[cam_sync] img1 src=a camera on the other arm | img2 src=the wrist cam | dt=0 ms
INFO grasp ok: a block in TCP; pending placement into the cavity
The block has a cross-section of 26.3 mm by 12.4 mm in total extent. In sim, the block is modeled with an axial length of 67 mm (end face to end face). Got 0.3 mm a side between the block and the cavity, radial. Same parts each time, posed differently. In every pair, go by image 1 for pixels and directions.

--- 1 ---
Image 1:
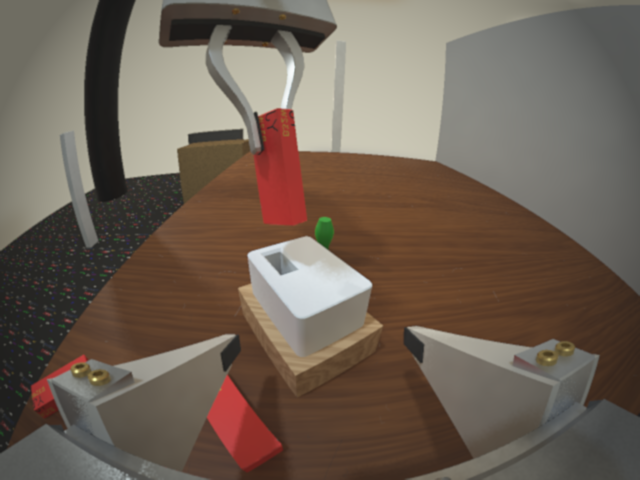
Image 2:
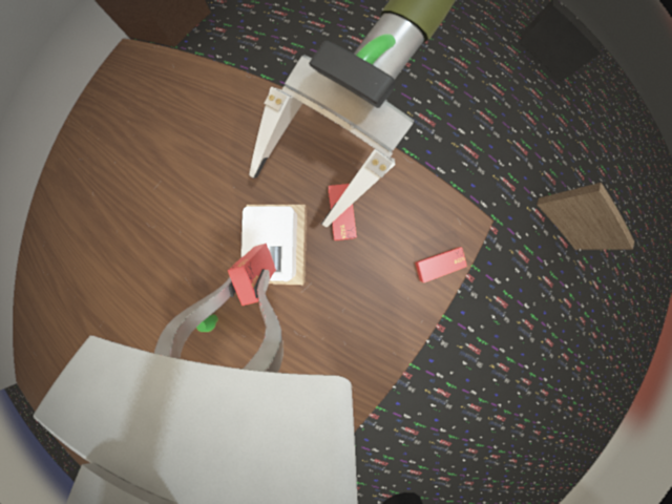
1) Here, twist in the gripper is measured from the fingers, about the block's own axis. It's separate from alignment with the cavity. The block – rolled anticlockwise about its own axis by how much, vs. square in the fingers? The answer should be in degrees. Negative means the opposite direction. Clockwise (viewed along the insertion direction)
17

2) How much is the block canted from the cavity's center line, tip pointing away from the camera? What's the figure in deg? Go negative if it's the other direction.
-13

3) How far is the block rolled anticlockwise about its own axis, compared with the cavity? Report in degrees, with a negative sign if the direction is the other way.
17
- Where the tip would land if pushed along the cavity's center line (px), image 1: (286, 260)
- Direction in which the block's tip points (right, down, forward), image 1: [0.12, 0.95, 0.28]

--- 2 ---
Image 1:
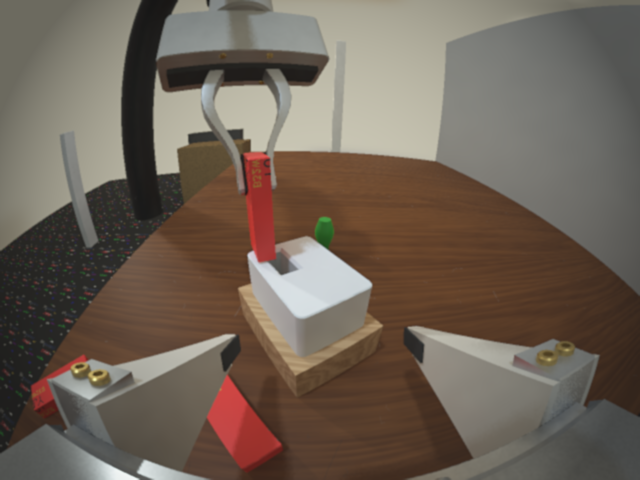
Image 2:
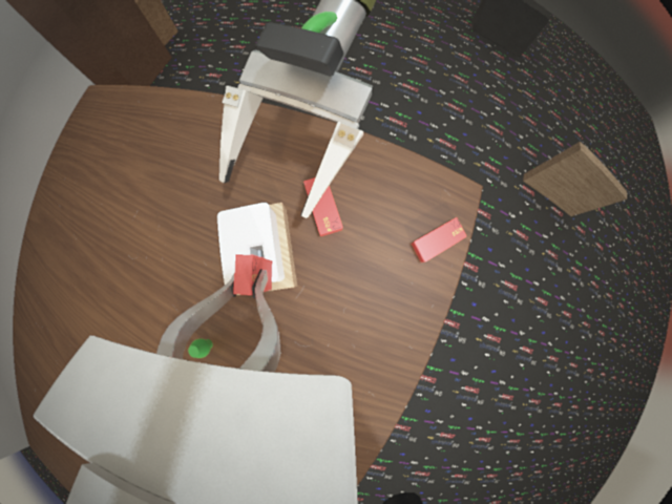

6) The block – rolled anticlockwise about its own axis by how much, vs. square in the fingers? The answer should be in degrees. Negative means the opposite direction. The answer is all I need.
-1

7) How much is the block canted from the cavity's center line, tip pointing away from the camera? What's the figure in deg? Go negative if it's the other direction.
0

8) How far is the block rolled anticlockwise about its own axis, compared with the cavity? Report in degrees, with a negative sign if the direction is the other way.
-11
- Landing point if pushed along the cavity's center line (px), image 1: (263, 253)
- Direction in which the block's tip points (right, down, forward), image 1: [-0.02, 0.88, 0.47]

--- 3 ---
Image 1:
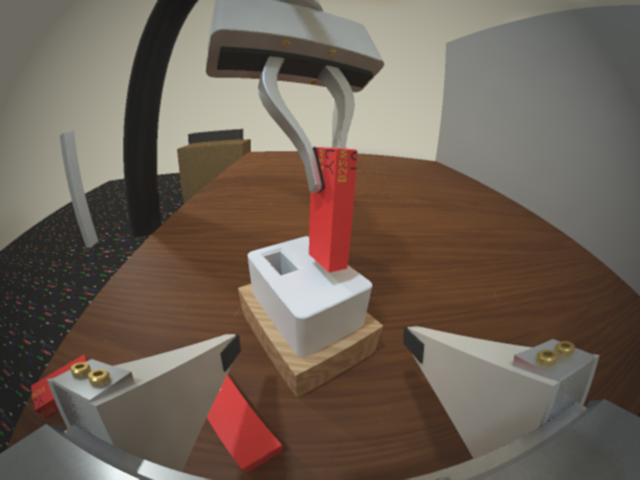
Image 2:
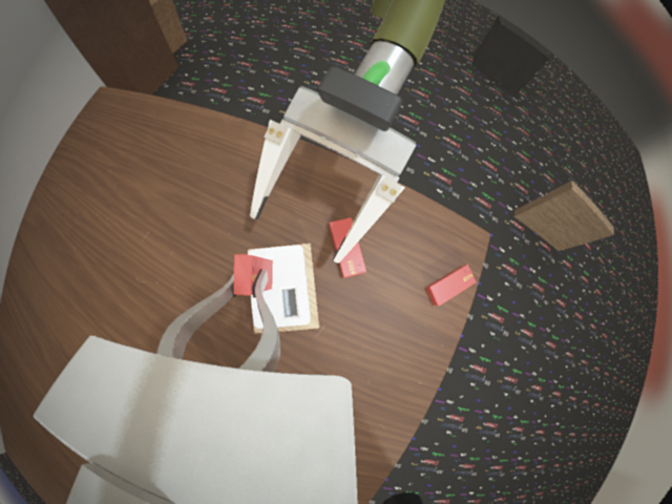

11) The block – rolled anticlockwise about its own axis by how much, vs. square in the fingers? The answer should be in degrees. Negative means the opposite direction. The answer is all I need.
0

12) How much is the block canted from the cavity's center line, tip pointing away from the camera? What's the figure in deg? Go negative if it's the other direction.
-7

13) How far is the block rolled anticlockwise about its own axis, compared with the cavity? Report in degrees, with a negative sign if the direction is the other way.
-7
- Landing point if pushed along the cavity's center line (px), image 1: (326, 272)
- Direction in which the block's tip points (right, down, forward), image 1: [-0.05, 0.93, 0.36]
